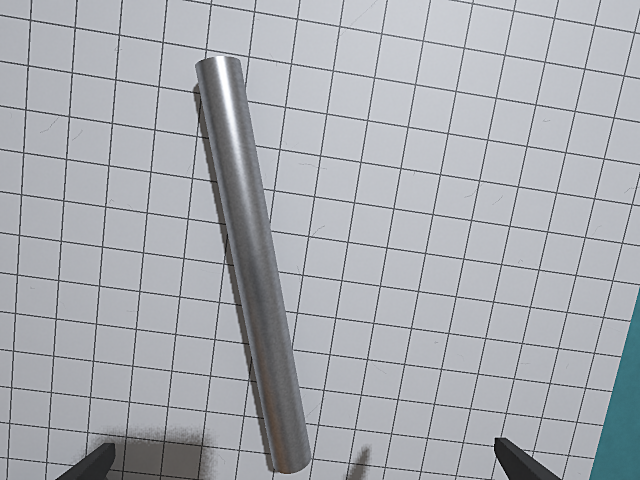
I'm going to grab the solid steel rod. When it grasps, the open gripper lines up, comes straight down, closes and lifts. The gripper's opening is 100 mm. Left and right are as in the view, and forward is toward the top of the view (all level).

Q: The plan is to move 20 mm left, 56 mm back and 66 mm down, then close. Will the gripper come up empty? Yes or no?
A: Yes

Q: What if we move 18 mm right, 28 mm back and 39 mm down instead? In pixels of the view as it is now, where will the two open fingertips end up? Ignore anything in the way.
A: [220, 447] and [487, 443]

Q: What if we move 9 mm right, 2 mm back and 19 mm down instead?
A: [176, 413] and [494, 409]

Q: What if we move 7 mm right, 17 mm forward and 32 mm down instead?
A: [179, 340] and [473, 338]

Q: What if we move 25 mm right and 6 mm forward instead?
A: [212, 425] and [588, 420]

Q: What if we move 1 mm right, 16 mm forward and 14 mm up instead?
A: [81, 427] and [530, 421]

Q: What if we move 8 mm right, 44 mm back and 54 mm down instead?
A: [205, 460] and [446, 456]
